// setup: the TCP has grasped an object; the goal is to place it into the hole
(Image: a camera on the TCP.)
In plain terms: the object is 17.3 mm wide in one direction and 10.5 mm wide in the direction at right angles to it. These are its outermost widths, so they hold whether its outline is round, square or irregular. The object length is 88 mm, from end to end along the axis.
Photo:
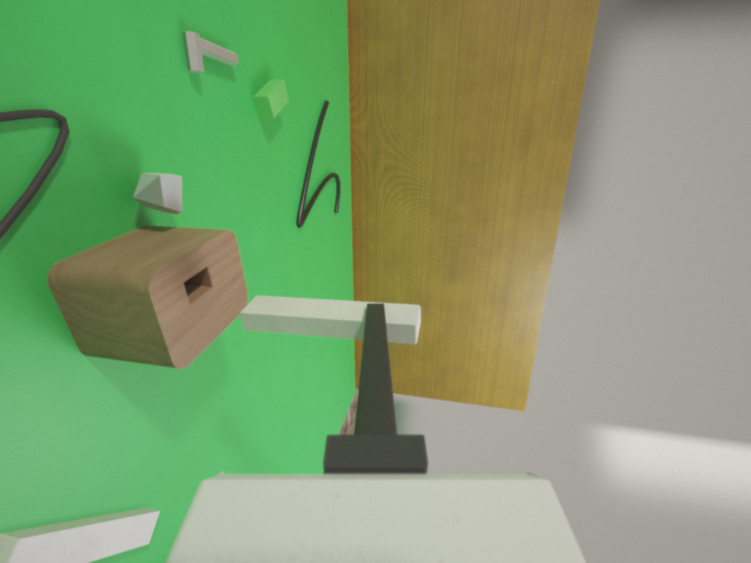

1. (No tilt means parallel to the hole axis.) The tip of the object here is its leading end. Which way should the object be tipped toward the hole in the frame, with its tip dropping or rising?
rising
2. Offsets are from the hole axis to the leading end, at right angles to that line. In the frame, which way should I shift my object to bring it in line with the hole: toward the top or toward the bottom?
top
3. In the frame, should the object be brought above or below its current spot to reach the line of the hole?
Above
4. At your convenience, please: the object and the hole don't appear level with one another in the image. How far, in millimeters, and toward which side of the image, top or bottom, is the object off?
Toward the bottom, 12 mm
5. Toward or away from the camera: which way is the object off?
Away from the camera
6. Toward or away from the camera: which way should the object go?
Toward the camera
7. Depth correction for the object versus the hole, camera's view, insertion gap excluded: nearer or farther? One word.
nearer
